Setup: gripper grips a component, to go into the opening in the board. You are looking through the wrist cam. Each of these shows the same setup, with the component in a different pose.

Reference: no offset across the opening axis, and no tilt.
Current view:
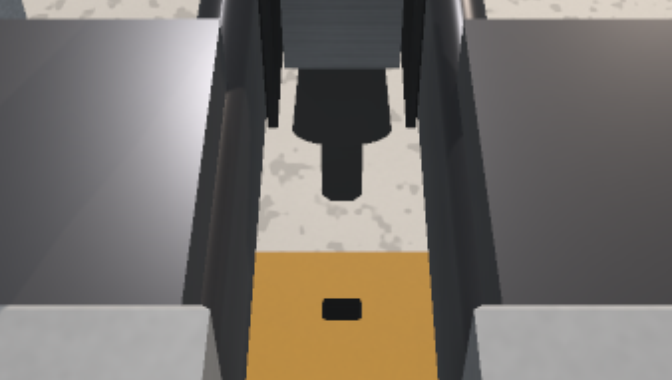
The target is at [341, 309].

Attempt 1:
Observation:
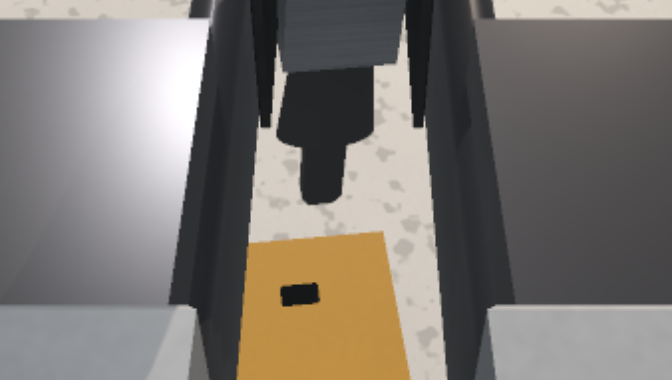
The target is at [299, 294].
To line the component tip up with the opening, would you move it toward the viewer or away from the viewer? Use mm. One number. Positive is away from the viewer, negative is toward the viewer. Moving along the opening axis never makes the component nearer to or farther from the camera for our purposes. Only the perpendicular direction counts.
3
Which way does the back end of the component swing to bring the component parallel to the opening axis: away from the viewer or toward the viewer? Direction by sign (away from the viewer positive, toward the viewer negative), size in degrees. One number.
-0.5
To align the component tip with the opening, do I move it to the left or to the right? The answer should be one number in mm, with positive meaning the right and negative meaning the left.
-2
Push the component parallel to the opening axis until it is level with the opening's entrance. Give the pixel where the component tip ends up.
[316, 317]

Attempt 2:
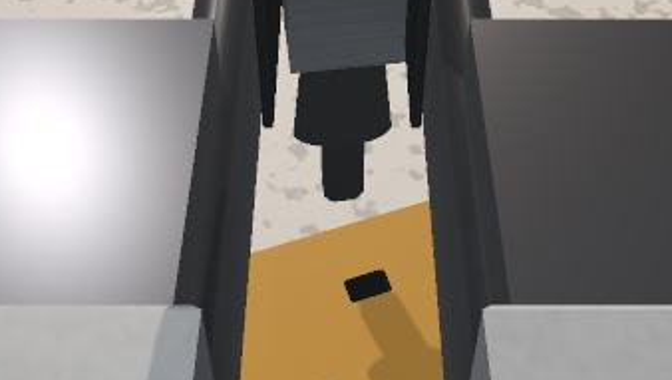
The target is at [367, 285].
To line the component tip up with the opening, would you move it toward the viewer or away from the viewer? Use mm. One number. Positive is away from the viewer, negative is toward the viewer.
-5
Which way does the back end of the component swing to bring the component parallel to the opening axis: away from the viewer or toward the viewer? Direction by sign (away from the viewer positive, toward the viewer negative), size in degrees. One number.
0.0
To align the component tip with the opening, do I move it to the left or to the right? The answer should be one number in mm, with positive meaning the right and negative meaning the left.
3
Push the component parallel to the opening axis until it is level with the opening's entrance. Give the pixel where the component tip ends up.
[342, 243]

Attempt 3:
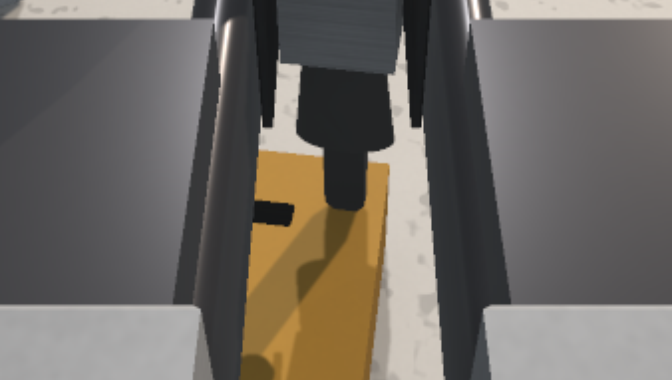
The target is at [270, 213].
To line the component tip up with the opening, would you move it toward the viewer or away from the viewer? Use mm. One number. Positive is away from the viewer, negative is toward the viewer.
0
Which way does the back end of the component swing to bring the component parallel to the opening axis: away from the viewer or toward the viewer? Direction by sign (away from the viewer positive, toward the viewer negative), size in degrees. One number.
-2.3
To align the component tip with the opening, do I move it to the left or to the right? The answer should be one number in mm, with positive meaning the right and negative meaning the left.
-8
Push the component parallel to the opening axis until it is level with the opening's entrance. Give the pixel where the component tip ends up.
[346, 206]

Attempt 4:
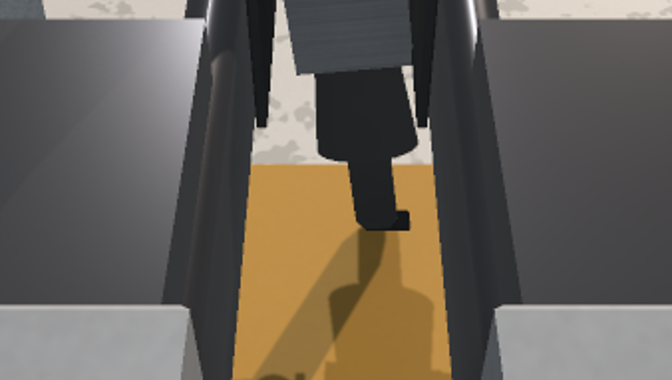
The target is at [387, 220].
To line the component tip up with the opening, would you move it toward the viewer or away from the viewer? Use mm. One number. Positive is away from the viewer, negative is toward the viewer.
1
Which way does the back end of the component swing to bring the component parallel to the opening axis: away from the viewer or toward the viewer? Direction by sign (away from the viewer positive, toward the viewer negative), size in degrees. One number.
0.6
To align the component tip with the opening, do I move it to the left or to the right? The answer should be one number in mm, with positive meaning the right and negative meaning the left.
1
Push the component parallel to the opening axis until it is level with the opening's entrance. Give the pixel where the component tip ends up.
[377, 226]

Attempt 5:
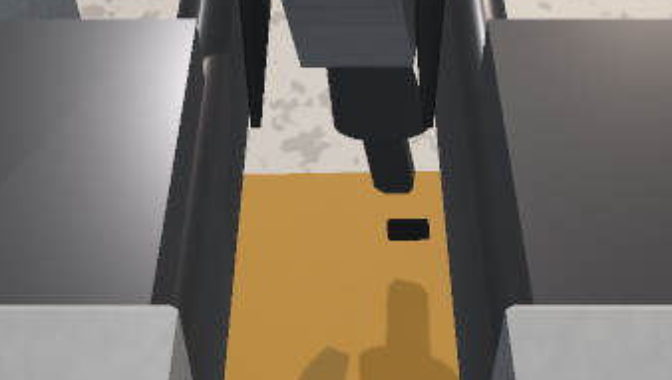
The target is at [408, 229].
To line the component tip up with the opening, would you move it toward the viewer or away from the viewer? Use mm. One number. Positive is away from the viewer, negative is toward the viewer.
1
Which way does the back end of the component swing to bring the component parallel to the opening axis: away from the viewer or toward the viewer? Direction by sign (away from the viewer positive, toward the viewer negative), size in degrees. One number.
1.3
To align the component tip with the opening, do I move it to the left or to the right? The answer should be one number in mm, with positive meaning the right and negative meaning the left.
1
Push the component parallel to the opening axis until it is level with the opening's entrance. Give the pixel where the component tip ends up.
[396, 232]

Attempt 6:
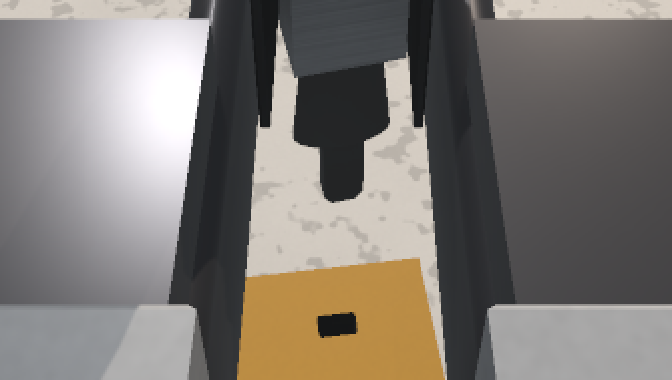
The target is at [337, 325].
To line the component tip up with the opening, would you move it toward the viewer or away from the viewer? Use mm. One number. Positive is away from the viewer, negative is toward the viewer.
-1
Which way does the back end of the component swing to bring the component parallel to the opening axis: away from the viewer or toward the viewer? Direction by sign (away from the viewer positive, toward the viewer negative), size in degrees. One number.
0.0
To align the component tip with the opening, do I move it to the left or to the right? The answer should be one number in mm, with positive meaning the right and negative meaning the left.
-1
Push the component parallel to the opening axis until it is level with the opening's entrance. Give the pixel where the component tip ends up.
[341, 318]

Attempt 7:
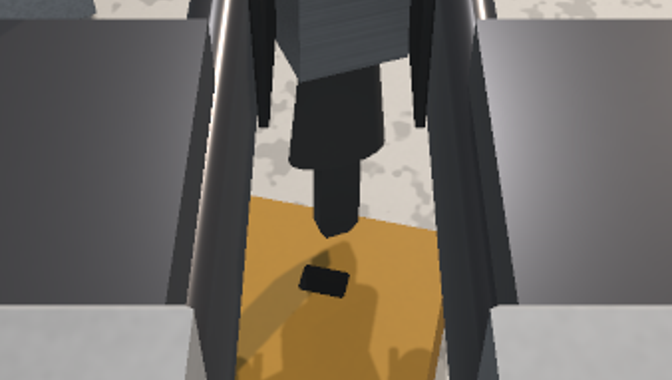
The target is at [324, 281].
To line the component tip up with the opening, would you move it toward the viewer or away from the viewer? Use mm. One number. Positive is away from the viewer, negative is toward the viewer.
-5
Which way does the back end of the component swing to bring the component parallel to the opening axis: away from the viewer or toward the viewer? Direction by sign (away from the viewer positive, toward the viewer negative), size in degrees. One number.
-10.2
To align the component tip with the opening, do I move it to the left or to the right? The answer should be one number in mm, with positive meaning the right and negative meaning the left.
-2
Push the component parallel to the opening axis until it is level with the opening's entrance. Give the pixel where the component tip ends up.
[336, 239]
